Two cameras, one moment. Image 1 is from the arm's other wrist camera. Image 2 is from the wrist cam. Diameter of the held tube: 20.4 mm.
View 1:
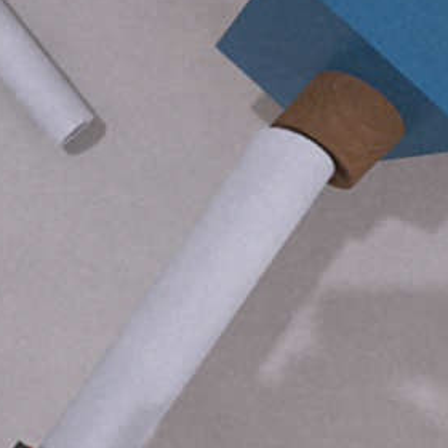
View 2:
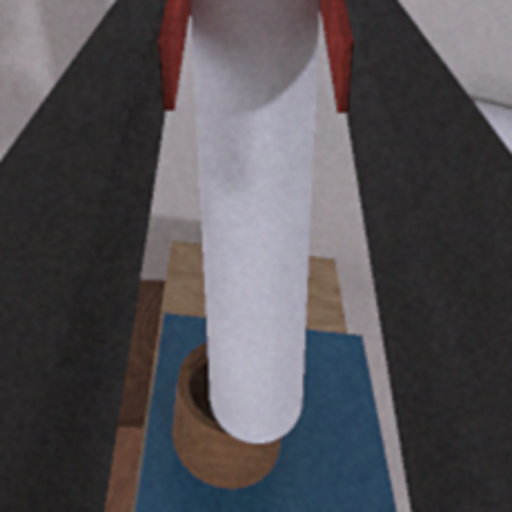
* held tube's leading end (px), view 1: (293, 153)
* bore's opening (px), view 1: (310, 156)
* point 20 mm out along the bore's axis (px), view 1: (254, 214)
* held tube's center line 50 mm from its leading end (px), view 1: (179, 318)
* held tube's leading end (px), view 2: (256, 395)
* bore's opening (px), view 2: (233, 383)
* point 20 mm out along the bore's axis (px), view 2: (242, 315)
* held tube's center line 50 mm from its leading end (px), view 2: (255, 235)
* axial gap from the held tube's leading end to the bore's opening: 3.9 mm
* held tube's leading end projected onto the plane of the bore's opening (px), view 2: (254, 408)
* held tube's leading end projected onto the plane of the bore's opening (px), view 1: (305, 141)

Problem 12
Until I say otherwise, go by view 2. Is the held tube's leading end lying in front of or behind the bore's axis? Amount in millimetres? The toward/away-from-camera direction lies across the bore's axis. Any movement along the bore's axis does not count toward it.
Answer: in front, 5.3 mm

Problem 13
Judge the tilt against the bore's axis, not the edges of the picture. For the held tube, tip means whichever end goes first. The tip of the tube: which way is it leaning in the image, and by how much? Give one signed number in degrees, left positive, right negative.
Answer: -6°

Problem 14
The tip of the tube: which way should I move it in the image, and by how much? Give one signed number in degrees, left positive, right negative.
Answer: 6°

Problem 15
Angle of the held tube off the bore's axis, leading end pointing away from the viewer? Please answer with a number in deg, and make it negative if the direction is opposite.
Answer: 10

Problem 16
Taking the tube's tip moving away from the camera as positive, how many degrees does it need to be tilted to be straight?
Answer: -10°

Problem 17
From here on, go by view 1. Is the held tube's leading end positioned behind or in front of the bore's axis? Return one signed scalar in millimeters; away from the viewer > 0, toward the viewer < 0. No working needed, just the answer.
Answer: -6.9

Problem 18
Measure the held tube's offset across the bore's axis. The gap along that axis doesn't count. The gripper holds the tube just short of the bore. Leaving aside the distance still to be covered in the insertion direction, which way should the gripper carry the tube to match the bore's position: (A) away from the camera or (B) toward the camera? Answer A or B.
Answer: A
